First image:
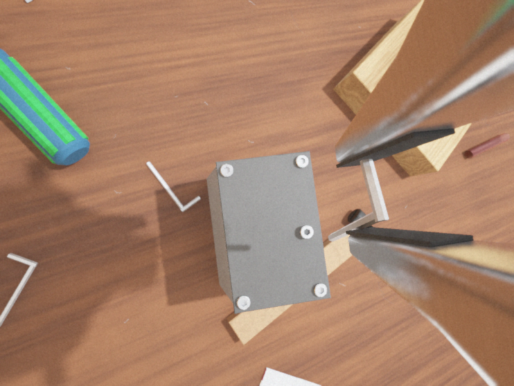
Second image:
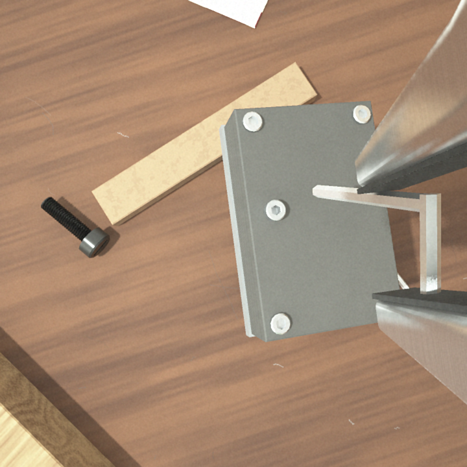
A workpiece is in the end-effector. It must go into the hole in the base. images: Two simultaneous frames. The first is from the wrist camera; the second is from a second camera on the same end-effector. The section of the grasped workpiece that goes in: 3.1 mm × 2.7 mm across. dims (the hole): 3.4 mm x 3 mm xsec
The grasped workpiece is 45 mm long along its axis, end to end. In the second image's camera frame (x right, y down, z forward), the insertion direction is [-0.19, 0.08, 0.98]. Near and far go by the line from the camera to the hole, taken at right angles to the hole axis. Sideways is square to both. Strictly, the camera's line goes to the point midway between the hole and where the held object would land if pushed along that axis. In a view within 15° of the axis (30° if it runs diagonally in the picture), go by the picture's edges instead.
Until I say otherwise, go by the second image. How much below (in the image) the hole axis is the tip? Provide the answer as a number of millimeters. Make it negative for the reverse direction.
0
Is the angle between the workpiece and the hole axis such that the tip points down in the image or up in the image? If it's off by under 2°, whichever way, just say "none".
Up
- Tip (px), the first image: (331, 237)
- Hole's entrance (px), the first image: (307, 232)
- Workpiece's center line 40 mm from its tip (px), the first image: (375, 217)
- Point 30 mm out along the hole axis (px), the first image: (325, 237)
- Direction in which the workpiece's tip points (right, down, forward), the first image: [-0.03, 0.29, 0.96]
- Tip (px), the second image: (317, 191)
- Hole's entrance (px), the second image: (276, 209)
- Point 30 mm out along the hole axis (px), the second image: (308, 194)
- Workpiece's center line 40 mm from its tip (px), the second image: (418, 202)
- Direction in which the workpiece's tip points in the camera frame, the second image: [-0.24, -0.14, 0.96]
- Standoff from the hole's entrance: 37 mm
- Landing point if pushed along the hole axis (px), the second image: (275, 210)
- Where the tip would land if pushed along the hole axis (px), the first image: (307, 231)
